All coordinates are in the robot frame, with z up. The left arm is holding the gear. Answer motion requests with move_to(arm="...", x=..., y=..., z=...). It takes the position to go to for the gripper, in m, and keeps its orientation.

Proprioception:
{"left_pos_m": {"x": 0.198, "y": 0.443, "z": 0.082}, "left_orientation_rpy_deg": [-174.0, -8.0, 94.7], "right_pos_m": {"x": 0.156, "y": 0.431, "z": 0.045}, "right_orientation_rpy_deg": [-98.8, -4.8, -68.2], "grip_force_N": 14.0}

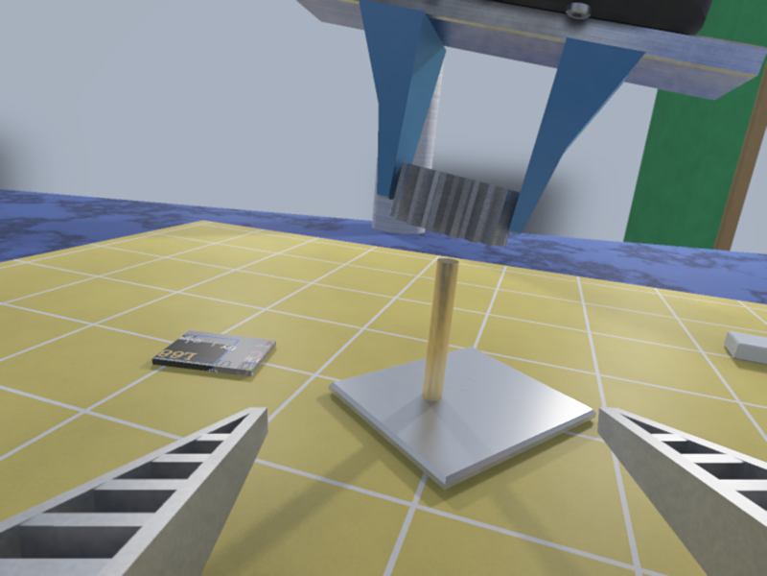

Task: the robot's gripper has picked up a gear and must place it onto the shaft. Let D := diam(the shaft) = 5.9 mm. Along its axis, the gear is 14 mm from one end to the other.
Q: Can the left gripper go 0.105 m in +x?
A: move_to(arm="left", x=0.303, y=0.443, z=0.082)
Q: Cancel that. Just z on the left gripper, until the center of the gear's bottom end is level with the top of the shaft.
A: move_to(arm="left", x=0.198, y=0.443, z=0.075)
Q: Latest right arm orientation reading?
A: [-98.8, -4.8, -68.2]
